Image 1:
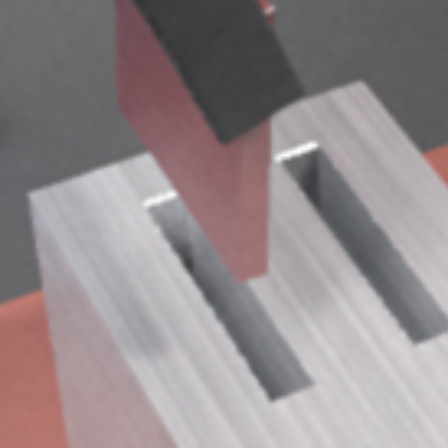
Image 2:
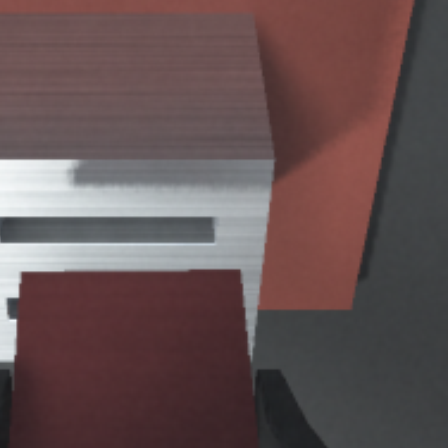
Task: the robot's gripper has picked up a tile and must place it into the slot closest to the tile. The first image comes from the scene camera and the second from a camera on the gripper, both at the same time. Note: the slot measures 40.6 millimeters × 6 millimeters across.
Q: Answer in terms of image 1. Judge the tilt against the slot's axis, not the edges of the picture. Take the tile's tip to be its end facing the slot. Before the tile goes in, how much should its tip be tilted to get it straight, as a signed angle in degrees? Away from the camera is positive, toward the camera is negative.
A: +2°
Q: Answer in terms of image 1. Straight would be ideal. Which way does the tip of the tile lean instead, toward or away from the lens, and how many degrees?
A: Toward the lens, 2°
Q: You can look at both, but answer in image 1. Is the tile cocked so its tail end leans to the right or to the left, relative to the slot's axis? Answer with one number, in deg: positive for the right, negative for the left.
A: 4
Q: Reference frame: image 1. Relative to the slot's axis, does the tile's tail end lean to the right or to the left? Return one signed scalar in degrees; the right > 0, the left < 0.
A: 4
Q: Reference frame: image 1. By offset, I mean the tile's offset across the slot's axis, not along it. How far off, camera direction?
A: 3.4 mm too far from the camera.
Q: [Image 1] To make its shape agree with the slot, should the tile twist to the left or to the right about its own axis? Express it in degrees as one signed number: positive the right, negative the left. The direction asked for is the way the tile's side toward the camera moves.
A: 0
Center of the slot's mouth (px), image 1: (226, 290)
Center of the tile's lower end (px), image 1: (189, 187)
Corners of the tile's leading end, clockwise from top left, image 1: (117, 106), (145, 99), (267, 276), (237, 284)
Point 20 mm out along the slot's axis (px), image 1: (216, 176)
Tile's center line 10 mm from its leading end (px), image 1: (189, 125)
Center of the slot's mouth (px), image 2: (107, 230)
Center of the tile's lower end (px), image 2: (130, 277)
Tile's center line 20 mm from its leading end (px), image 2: (132, 365)
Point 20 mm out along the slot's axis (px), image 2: (105, 303)
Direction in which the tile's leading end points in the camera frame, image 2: [-0.01, -0.80, 0.59]
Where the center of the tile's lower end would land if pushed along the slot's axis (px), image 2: (130, 222)
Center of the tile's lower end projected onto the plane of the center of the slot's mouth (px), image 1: (197, 274)
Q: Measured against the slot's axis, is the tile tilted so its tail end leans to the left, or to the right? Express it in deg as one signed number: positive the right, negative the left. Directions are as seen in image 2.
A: 1
